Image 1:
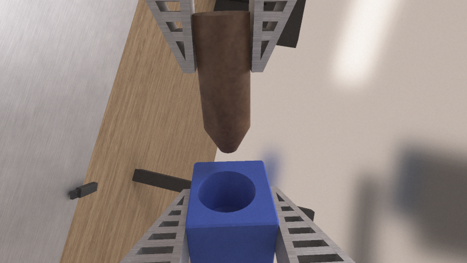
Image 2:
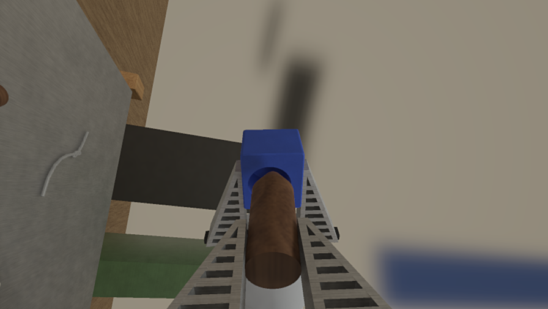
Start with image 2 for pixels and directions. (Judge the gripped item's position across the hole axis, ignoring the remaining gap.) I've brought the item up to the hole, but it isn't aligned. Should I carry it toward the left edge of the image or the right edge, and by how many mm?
The left edge, 2.2 mm
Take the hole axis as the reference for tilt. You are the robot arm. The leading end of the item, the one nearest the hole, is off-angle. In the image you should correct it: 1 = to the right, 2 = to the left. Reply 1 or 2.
2
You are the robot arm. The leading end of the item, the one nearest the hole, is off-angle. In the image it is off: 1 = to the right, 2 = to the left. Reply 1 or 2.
1
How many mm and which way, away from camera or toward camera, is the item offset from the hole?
15.8 mm toward the camera.
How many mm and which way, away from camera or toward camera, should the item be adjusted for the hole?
15.8 mm away from the camera.
